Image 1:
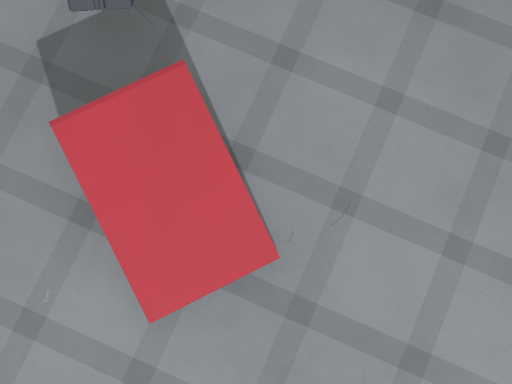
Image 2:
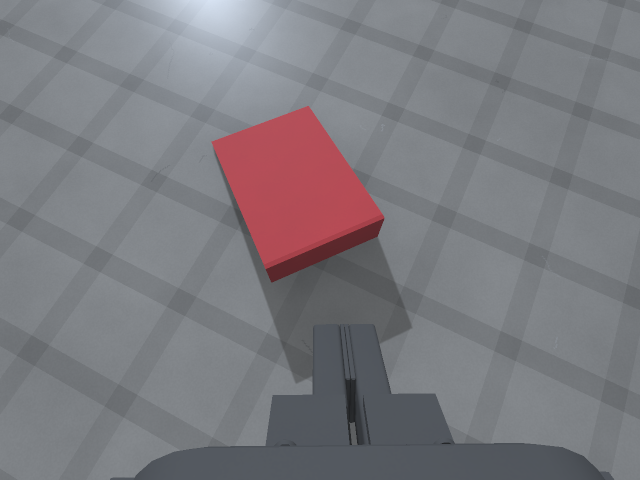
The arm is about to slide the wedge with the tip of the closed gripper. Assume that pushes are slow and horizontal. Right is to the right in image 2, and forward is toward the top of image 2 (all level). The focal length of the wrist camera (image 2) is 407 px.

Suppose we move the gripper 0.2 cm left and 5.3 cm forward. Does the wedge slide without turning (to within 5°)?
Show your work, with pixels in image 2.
The push goes from (343, 343) to (335, 216).
In image 2, it goes mostly up.
The center of mass is at (299, 198). Projected to the push's height, it's at (298, 191).
The push's line passes right of the center of mass.
Pushing up, right of the center of mass, turns it counterclockwise.
Answer: No.

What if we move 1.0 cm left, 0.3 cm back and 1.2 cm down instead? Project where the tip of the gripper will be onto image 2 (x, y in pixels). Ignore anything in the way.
(317, 354)
